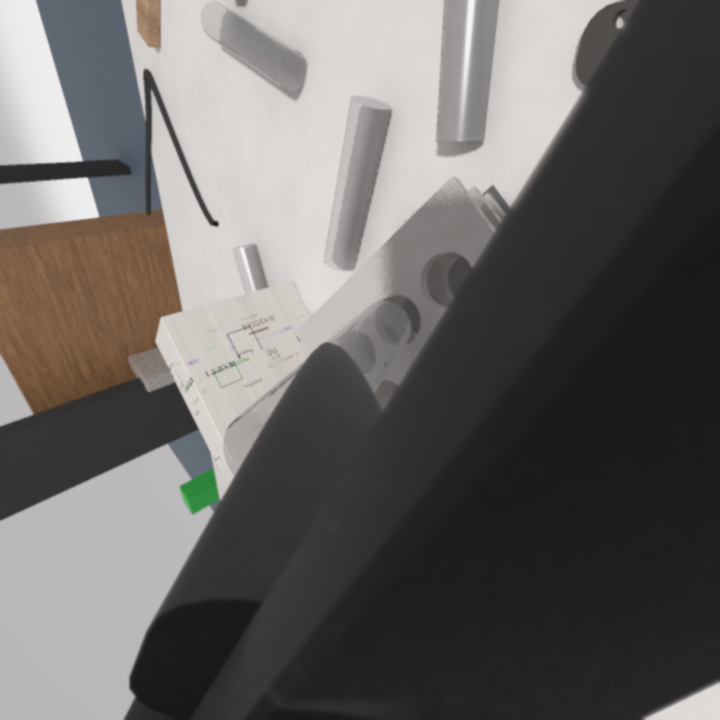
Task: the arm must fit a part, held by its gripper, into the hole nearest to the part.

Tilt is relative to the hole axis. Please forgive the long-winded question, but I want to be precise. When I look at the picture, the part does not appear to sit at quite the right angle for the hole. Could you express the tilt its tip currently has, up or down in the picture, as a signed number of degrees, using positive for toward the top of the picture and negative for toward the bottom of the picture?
+12°
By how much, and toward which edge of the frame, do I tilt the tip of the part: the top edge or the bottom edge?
12° toward the bottom edge
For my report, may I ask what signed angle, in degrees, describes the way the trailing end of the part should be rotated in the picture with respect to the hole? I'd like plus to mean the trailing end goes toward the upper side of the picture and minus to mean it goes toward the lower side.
+12°
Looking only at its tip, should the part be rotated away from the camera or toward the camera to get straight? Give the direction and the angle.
Toward the camera, 13°
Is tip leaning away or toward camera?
away
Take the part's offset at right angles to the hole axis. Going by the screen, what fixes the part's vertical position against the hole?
Bring it higher
